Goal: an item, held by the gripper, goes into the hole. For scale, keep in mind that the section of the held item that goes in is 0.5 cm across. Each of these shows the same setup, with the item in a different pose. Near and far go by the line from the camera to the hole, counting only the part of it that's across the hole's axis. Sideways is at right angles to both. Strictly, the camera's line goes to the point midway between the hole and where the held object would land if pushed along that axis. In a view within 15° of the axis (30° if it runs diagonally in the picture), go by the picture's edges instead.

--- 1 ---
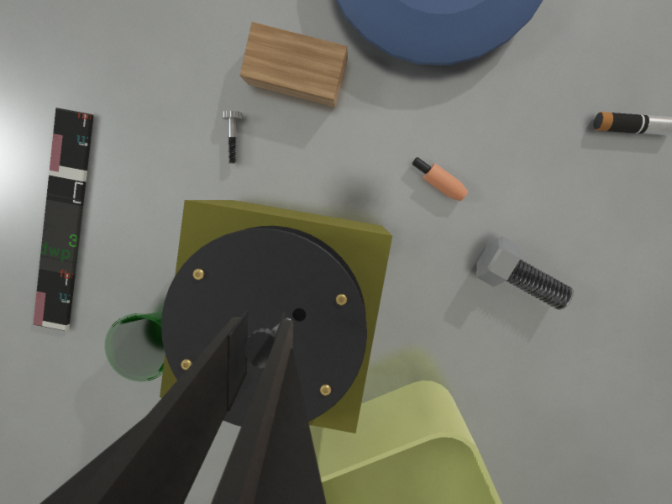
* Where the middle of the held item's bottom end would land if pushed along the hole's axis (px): (292, 313)
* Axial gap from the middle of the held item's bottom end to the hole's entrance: 15.3 mm

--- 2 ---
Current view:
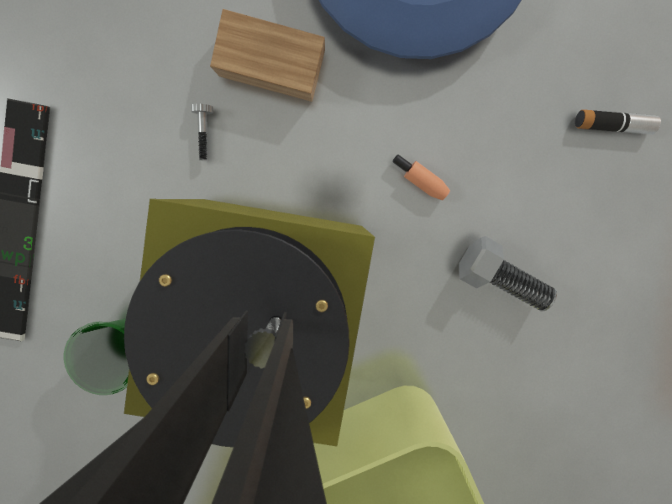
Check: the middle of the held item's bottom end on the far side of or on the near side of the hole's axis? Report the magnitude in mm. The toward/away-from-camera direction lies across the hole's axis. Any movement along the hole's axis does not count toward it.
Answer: 0.2 mm to the near side
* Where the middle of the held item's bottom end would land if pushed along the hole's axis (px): (276, 322)
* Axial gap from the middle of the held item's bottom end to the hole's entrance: 1.5 mm

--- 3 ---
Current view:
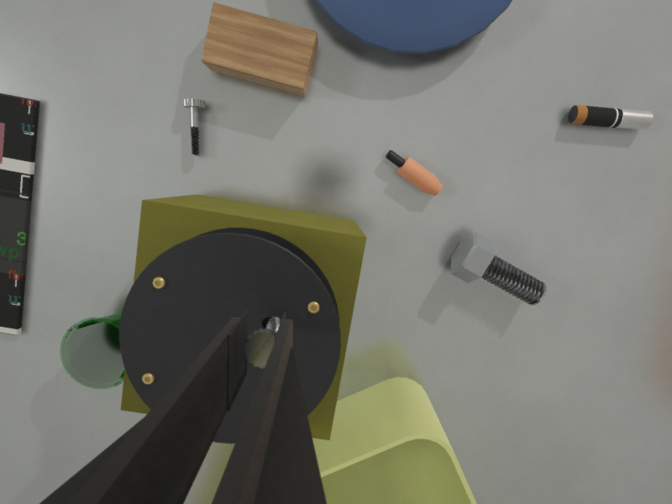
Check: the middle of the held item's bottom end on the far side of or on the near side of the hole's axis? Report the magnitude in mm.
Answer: 2.8 mm to the near side
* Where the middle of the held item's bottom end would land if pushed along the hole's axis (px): (276, 319)
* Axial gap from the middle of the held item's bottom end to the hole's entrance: 4.4 mm

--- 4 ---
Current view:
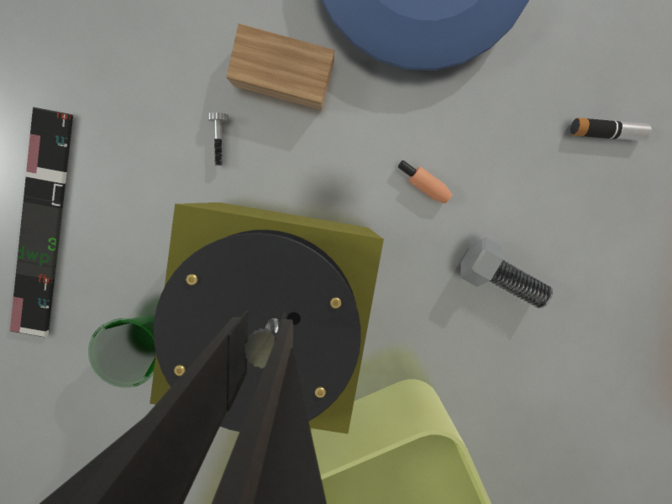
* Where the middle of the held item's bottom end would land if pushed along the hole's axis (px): (278, 313)
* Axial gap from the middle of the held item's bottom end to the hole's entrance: 15.9 mm

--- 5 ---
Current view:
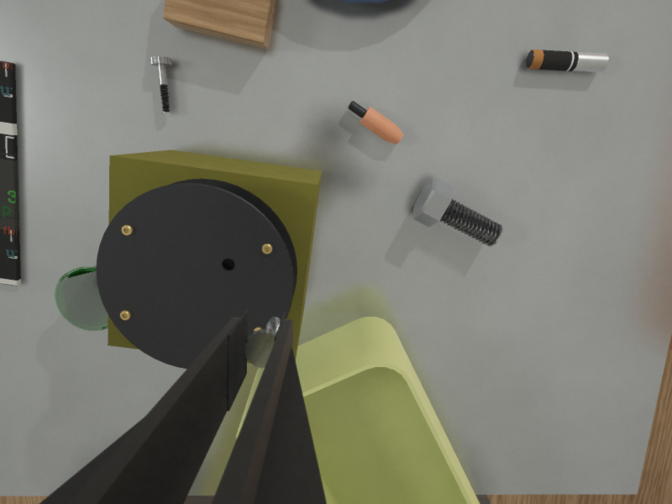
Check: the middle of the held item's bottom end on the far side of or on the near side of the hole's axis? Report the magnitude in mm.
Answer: 1.2 mm to the far side
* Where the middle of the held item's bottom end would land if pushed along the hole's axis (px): (283, 295)
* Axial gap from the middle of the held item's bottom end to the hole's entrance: 29.6 mm

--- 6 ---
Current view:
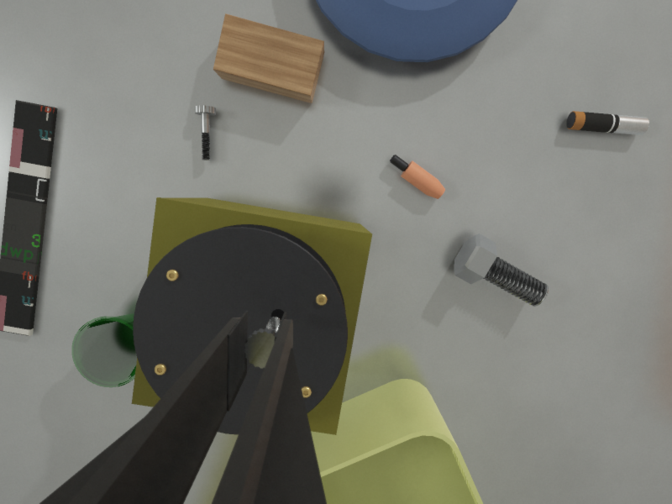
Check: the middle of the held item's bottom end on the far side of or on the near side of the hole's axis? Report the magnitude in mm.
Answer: 0.0 mm
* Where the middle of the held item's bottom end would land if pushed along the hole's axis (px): (278, 315)
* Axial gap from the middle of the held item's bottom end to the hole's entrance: 10.0 mm

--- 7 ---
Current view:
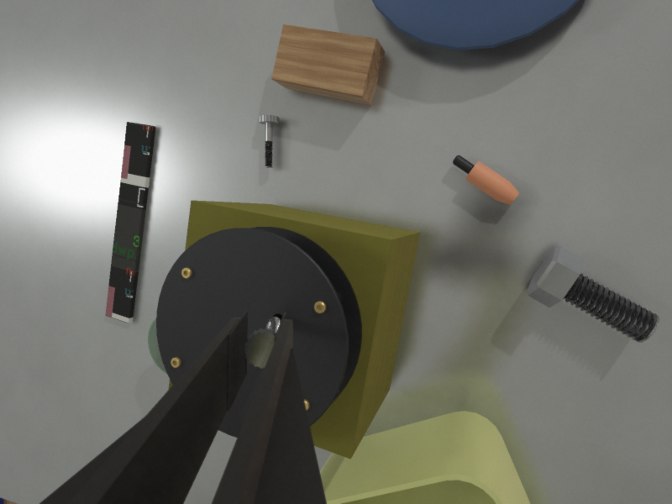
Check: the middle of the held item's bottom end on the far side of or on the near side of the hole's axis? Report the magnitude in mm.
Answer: 0.2 mm to the near side
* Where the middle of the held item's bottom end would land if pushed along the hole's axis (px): (278, 321)
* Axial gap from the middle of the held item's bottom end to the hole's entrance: 3.3 mm

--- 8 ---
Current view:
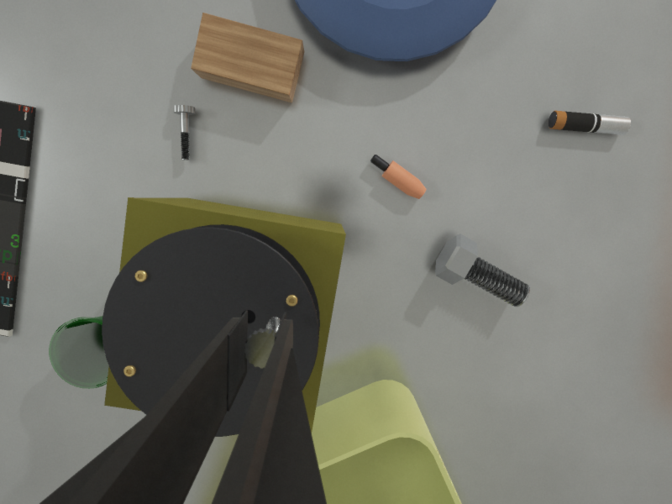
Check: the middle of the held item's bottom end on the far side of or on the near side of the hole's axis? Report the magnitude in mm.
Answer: 5.8 mm to the near side
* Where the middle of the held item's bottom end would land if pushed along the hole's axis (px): (277, 316)
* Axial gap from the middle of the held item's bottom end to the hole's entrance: 8.7 mm
